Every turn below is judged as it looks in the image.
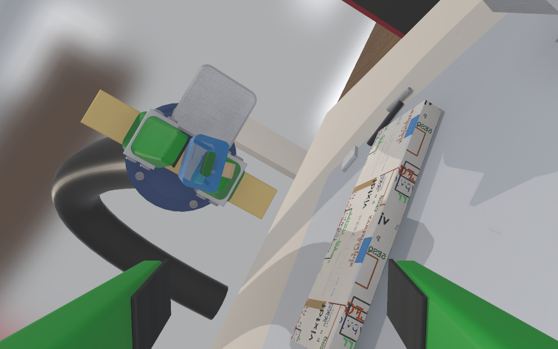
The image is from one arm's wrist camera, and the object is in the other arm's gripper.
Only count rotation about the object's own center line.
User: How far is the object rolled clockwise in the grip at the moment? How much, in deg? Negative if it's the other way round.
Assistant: -14
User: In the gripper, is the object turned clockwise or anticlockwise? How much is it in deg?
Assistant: 14 degrees anticlockwise
